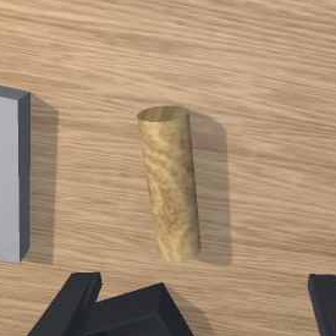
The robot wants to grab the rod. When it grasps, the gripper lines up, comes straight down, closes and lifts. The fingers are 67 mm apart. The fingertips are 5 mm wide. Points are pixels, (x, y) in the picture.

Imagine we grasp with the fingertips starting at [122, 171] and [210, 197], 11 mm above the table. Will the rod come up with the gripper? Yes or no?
Yes
